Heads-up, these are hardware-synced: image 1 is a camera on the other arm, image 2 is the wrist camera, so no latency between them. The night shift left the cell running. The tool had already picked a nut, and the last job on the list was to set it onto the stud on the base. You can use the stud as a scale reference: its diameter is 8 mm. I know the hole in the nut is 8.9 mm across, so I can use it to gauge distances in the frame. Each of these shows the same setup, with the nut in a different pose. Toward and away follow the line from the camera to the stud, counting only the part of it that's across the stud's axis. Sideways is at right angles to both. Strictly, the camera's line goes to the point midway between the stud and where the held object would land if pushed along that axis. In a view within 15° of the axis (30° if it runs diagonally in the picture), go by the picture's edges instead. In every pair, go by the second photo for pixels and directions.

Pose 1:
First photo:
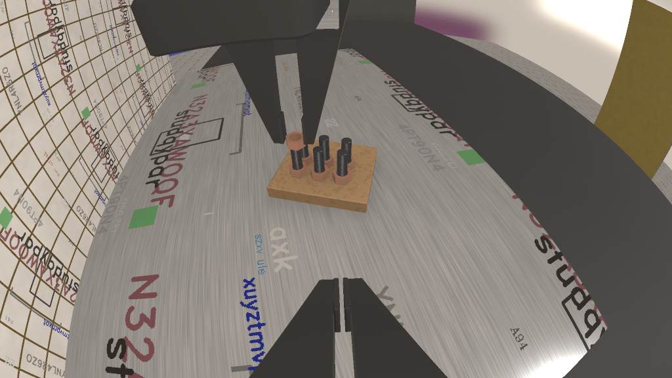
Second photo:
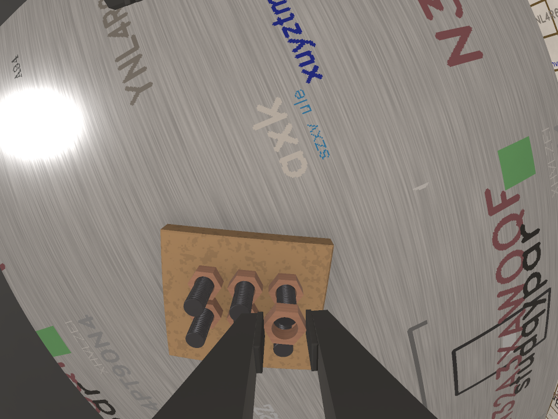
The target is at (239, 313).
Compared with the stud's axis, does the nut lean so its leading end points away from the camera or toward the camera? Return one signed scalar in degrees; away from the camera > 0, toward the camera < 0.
4

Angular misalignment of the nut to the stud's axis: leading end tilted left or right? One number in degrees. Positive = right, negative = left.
3

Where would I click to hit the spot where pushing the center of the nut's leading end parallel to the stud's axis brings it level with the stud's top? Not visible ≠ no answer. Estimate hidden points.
(285, 316)

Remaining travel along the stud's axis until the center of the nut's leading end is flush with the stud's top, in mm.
1.8 mm

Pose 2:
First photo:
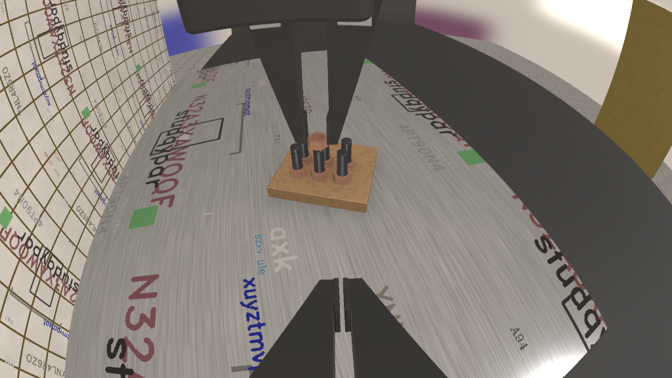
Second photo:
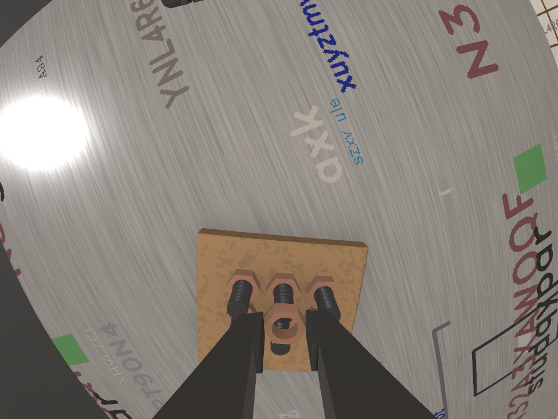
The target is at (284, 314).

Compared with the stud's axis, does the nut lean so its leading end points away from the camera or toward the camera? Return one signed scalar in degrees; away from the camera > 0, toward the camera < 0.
0

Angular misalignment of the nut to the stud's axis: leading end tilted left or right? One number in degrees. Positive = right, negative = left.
0

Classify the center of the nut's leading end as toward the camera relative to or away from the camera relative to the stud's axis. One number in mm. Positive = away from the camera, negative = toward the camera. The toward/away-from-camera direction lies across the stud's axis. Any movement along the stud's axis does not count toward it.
0.0

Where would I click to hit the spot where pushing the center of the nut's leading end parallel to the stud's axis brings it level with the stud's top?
(284, 314)

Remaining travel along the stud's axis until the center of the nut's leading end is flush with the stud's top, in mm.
2.9 mm

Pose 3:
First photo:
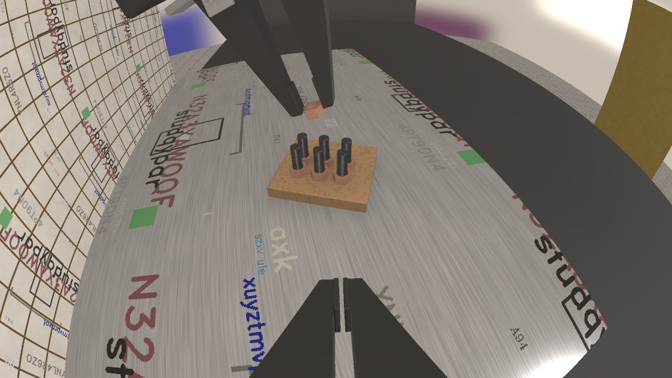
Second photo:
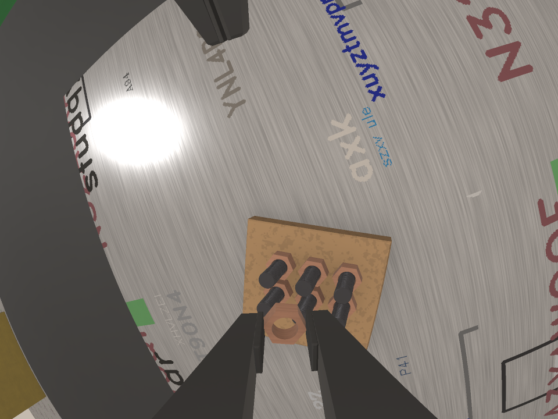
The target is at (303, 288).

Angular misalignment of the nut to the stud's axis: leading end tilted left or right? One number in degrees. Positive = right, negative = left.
-17

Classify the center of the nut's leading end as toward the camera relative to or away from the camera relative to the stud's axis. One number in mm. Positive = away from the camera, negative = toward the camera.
0.0

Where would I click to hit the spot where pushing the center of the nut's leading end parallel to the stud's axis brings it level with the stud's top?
(303, 288)

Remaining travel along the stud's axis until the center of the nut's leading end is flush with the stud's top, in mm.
27.5 mm

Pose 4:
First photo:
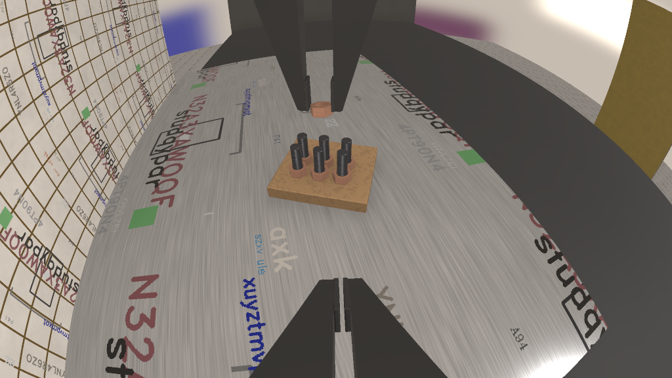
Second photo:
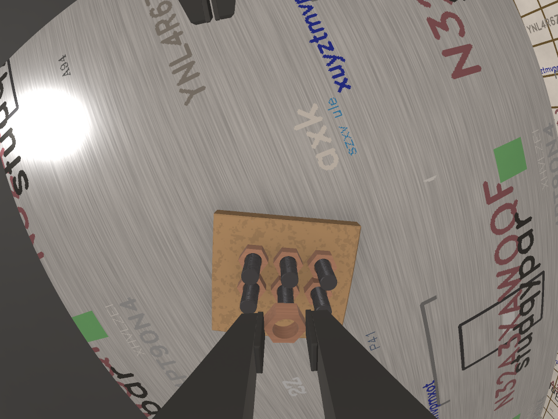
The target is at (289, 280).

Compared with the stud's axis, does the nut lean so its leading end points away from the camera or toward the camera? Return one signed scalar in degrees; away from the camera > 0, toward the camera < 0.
-6

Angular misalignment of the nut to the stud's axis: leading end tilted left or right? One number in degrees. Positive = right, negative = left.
-3

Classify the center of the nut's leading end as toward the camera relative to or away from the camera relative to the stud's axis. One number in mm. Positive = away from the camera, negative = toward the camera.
1.6

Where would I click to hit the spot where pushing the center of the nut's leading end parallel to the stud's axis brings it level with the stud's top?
(282, 284)

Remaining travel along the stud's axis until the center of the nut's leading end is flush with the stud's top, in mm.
26.7 mm
